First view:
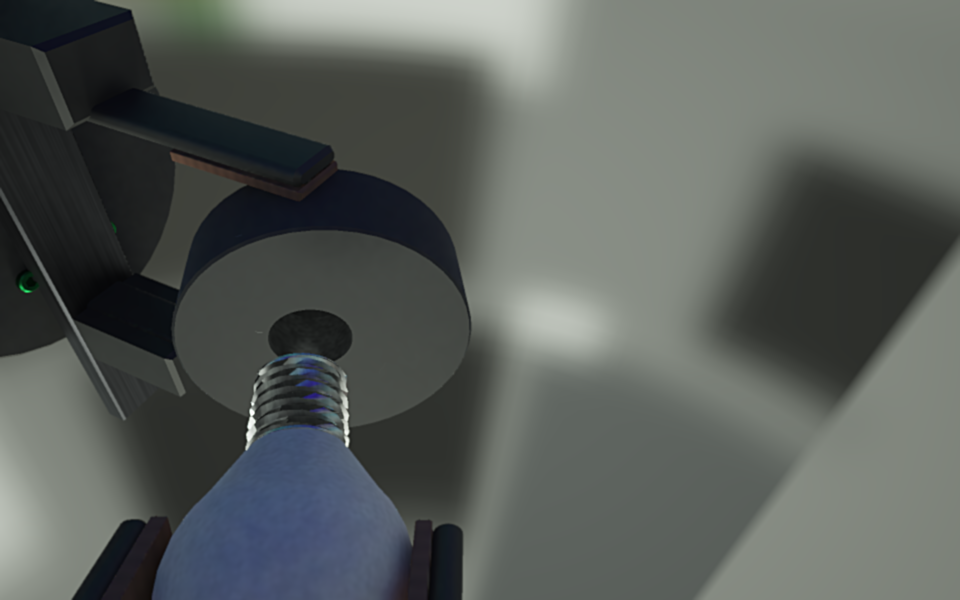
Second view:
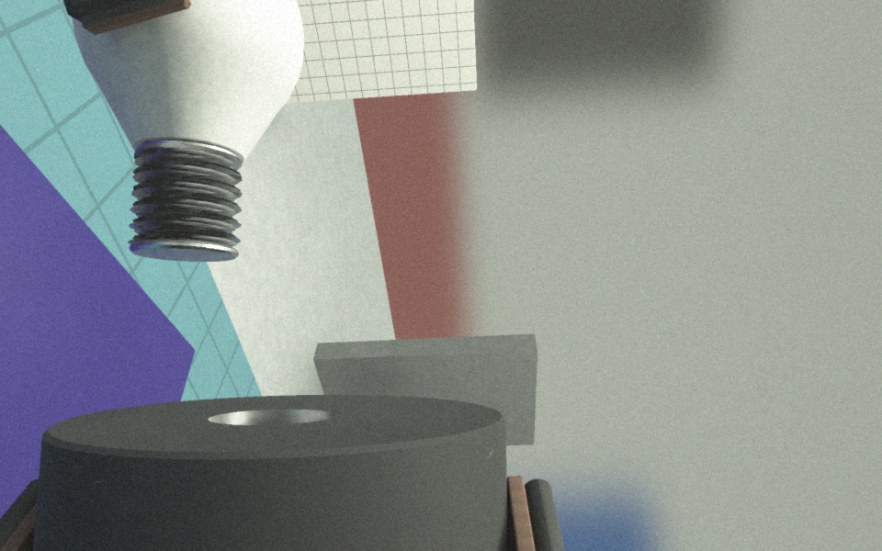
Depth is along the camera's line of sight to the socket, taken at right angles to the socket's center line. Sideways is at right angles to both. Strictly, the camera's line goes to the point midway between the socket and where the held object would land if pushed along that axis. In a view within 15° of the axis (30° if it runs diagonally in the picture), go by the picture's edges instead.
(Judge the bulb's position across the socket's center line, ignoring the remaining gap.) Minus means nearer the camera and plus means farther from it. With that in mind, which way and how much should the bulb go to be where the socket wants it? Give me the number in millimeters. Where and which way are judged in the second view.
-4.2 mm

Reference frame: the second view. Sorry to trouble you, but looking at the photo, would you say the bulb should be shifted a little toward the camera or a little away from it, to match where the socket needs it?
toward

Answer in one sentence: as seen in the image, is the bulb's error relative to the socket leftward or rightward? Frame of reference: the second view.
Its error is leftward.
